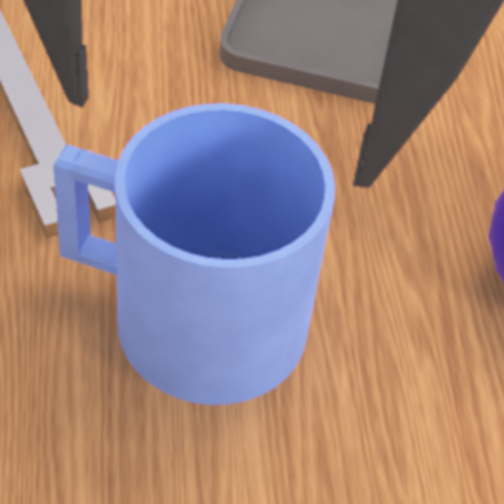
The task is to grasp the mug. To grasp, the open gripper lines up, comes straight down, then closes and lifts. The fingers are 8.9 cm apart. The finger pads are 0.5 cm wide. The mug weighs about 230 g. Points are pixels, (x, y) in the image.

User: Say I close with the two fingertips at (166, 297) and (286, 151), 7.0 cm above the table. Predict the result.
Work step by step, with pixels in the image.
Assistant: Way in: clear.
The fingers overlap it by 2.2 cm from their tips.
Width at the pads: 8.1 cm
Once gripped, the pads press on it about 5° from head-on.
Weight: about 230 g
Center of mass: (203, 263), 1.0 cm horizontally from the middle of where it's gripped
The pads can hold that.
Answer: It's held firmly, and lifts cleanly.
